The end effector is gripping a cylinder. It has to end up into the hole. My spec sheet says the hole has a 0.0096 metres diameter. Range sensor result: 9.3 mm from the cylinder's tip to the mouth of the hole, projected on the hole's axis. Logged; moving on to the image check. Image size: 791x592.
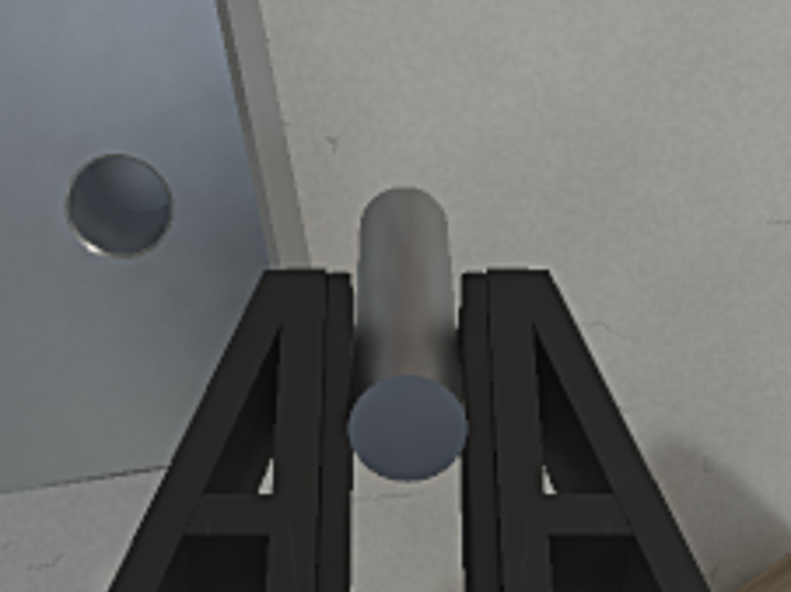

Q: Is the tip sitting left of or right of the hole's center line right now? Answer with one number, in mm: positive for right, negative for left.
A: +26

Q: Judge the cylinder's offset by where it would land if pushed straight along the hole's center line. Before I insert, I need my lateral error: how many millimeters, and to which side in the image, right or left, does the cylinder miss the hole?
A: 26 mm, right

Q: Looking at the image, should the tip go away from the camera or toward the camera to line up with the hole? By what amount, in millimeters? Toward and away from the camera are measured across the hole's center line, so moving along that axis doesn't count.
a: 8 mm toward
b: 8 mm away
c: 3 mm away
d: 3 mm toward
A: b

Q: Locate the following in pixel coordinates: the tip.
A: (403, 228)

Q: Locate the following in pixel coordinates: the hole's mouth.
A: (118, 207)

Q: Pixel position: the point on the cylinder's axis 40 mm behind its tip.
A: (407, 421)

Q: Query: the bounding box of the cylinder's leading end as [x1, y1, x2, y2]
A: [359, 186, 447, 270]

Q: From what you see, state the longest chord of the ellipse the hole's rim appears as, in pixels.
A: 104 px

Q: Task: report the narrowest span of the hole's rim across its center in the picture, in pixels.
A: 95 px

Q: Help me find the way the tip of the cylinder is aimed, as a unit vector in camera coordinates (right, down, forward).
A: [0.00, -0.38, 0.93]

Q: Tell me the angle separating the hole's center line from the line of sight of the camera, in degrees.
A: 20°

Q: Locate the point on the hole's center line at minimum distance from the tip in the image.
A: (102, 239)

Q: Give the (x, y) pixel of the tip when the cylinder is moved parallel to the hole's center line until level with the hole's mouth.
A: (403, 197)

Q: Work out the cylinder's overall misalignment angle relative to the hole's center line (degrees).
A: 0°
